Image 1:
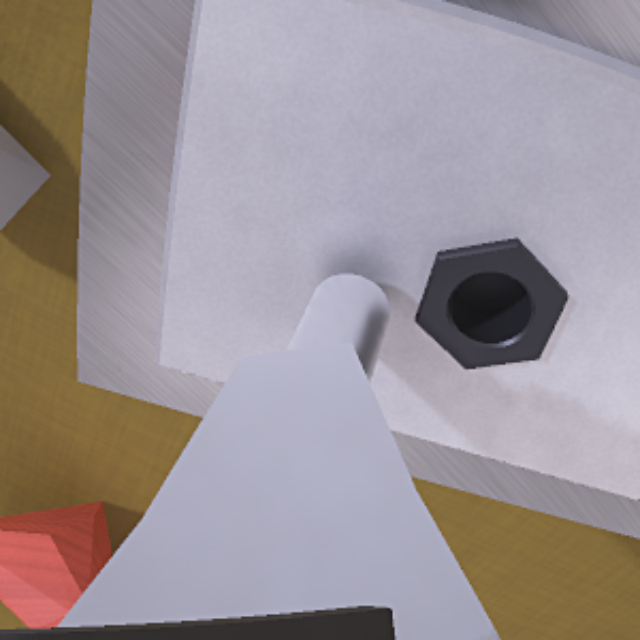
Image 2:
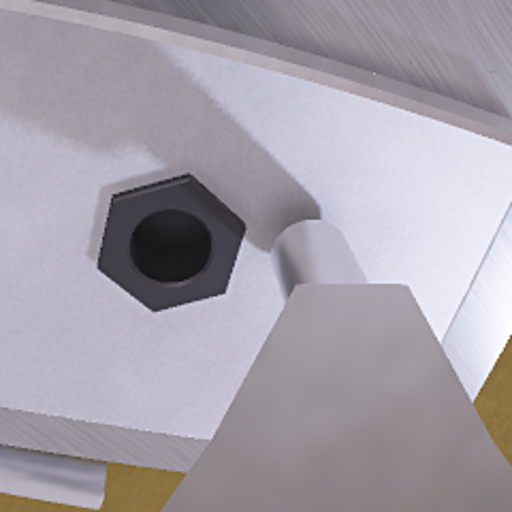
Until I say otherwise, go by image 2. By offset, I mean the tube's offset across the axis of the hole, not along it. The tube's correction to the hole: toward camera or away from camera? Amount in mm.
Toward camera, 4 mm.

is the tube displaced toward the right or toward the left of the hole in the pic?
toward the right

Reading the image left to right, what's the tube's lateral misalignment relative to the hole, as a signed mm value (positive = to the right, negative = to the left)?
+23 mm

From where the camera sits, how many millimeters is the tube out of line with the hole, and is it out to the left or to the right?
23 mm, to the right
